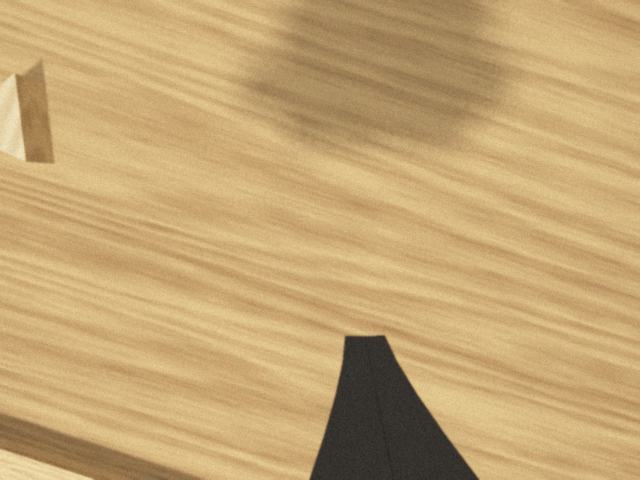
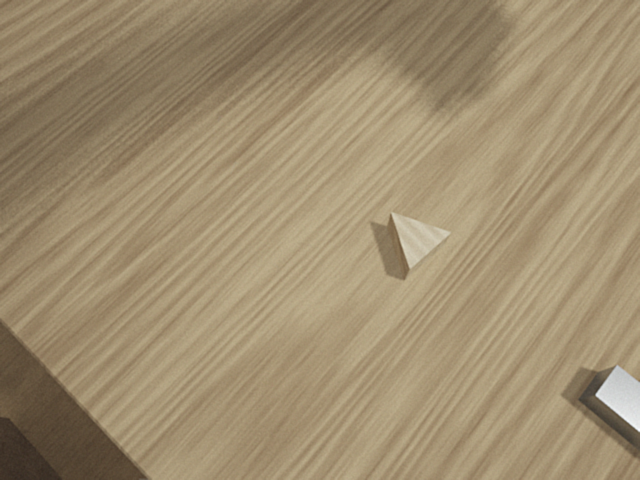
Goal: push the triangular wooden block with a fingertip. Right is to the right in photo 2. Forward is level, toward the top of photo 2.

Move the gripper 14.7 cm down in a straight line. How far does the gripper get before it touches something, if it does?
About 13.1 cm
